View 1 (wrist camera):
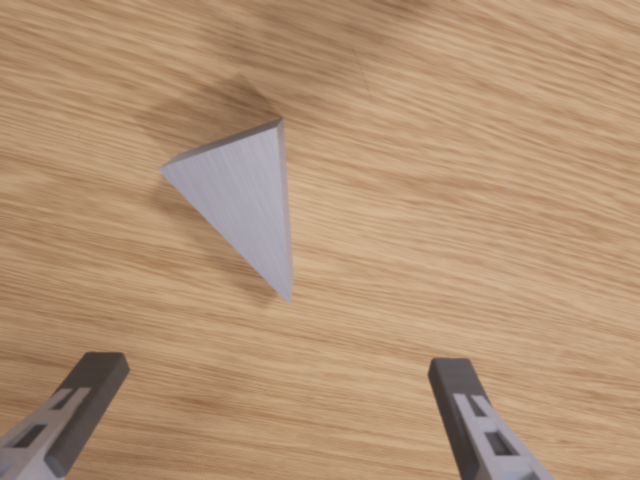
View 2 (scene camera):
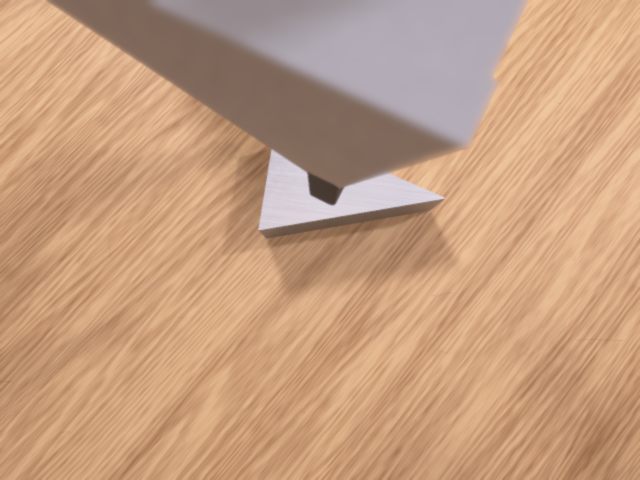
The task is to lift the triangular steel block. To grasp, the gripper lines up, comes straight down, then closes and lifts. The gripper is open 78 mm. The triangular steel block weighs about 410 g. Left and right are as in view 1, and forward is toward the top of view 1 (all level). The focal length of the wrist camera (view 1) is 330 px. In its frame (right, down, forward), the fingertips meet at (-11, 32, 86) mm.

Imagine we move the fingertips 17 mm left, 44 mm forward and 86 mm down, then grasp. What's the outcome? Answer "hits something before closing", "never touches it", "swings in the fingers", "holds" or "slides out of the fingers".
slides out of the fingers

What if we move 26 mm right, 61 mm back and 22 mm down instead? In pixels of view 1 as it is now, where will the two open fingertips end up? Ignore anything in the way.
(262, 419) and (453, 422)

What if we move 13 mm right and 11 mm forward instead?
(170, 331) and (489, 336)

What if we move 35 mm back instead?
(160, 439) and (410, 443)

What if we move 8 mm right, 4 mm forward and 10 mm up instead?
(138, 383) and (479, 389)

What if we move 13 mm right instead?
(179, 361) and (479, 366)

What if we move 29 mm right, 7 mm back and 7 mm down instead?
(249, 358) and (518, 363)
